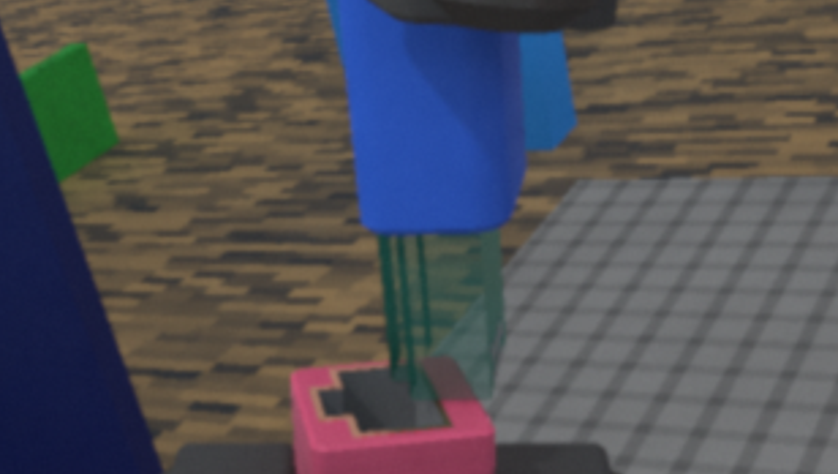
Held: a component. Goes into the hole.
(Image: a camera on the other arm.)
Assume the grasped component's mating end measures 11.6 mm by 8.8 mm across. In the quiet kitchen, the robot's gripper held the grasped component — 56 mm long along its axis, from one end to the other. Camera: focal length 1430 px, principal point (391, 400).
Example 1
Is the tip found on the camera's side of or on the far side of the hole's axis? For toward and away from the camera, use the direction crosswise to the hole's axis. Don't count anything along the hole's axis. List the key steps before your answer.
Tip at (460, 370), hole at (388, 397)
Gap along the axis ≈ 0.5 mm
Pushed straight in, it lands at (460, 376)
Its miss has a component of 20.6 px away from the camera
Scale that way ≈ 5.1 px/mm
Offset = 20.6 / 5.1 = 4.0 mm
=> Far side
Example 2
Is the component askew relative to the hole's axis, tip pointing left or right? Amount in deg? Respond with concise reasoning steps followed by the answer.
Tip at (460, 370)
20 mm back along its center line: (442, 139)
If it were straight, that would be at (461, 138)
The difference has a component of 18.8 px left
At about 12.75 px/mm, that's 18.8 / 12.75 = 1.5 mm
Its tail end leans asin(1.5 / 20) = 4° that way, so its tip points right
=> Right, 4 deg
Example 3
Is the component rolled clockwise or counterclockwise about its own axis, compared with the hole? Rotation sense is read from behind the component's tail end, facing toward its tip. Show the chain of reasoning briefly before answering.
Across its tip, its midline runs from (409, 371) to (512, 370)
Matched to the hole, that would run from (409, 379) to (510, 362)
So it's rolled about 21° clockwise
=> Clockwise
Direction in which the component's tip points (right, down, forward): [0.09, 0.90, 0.43]
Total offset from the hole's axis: 7.2 mm
